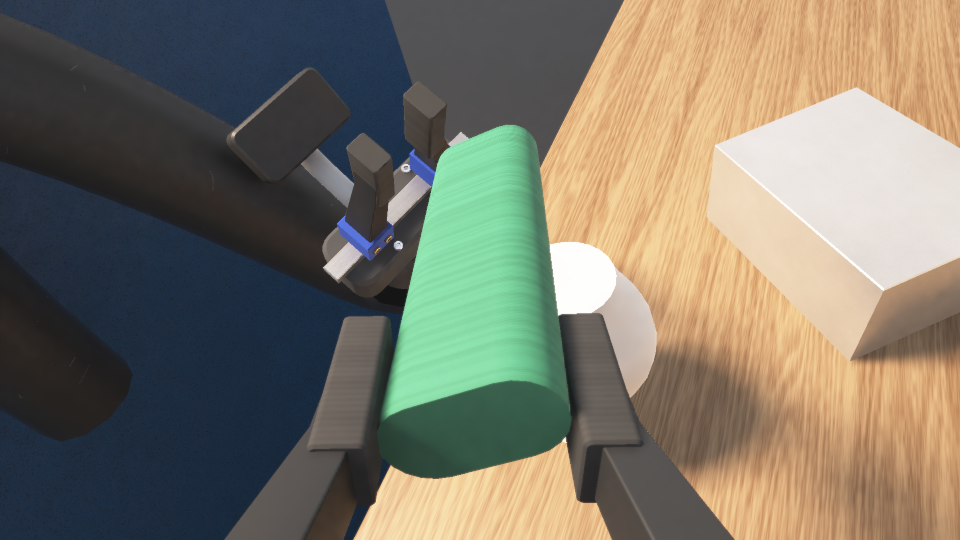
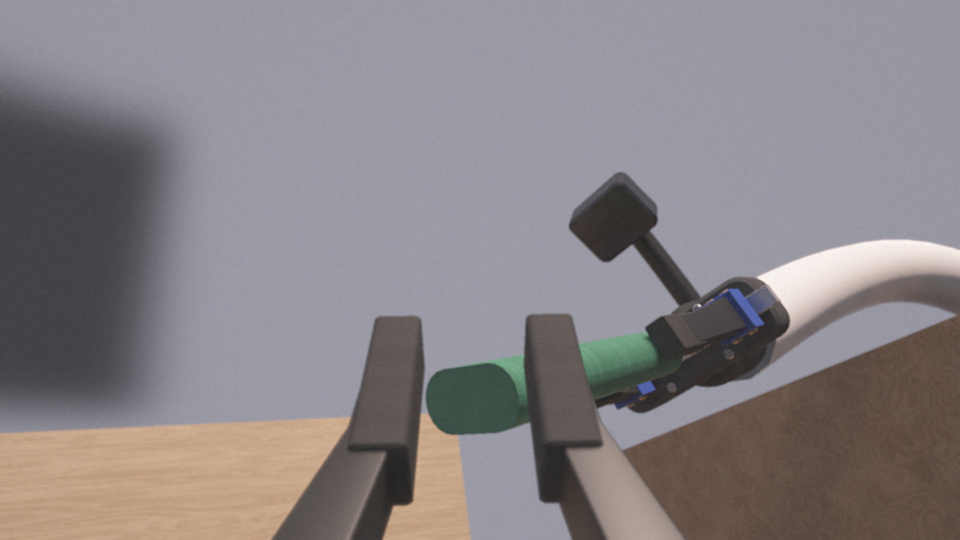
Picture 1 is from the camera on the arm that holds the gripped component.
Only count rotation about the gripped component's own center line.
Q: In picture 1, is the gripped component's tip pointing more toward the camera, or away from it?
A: Away
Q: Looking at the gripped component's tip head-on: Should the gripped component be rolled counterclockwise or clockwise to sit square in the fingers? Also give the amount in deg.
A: Counterclockwise, 23°
